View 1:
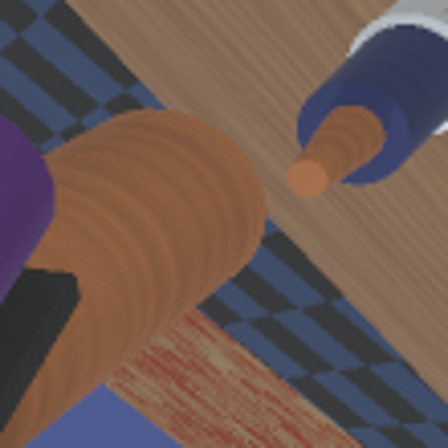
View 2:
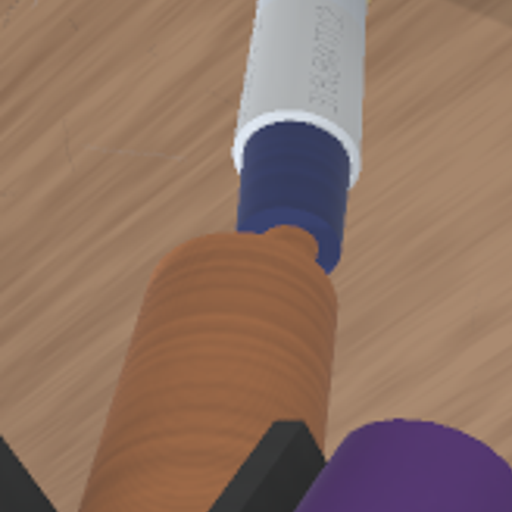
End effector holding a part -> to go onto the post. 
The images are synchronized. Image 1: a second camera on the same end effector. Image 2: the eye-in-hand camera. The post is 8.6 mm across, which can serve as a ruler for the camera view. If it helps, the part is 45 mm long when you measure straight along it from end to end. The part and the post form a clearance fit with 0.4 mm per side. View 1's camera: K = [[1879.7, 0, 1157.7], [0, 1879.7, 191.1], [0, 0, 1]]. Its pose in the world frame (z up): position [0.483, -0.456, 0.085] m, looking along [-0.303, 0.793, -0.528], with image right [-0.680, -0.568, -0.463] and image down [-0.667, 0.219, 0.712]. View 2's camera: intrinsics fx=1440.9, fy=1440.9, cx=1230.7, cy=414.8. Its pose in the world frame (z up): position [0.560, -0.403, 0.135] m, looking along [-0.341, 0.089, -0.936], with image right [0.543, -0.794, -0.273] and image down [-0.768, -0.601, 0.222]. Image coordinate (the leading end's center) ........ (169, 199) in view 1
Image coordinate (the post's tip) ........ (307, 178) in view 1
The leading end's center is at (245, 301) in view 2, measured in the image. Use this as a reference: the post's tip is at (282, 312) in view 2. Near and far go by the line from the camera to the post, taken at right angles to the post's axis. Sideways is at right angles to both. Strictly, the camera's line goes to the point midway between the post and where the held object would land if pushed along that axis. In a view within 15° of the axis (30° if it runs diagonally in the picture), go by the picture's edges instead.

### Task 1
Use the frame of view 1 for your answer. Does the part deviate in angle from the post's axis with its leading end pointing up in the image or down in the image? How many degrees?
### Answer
Down, 1°

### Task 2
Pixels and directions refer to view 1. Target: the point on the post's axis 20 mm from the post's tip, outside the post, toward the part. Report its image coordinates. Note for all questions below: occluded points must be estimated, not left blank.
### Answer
(194, 289)

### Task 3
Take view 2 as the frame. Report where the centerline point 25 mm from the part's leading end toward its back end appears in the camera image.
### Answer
(207, 494)

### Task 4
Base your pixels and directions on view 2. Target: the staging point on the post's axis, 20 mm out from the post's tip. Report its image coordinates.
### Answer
(266, 463)

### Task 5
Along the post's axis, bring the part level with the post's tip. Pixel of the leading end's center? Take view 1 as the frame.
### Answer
(213, 163)

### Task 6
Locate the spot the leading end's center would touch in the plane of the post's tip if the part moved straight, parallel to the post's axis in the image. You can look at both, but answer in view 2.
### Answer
(252, 250)

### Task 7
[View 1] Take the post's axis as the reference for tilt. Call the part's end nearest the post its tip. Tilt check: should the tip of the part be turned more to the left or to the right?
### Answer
left

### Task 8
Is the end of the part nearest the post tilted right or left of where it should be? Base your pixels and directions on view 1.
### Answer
right

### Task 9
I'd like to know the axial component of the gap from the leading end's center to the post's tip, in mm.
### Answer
7.4 mm

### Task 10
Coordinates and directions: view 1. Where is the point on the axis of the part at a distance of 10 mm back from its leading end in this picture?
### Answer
(89, 253)

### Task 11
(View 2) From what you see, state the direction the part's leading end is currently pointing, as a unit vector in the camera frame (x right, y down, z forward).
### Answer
[-0.41, -0.54, 0.74]

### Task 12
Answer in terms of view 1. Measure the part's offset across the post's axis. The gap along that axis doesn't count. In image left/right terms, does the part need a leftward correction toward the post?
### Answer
No

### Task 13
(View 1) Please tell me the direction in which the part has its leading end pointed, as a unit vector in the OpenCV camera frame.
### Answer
[-0.04, -0.30, 0.95]

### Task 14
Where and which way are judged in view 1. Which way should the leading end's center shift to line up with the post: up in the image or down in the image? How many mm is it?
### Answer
Down, 1.2 mm

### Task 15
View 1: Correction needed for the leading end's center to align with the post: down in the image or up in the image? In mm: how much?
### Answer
Down, 1.2 mm

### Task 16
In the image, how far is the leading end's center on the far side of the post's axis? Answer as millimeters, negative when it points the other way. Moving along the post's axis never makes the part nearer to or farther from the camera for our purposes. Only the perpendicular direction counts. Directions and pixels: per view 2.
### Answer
-5.4
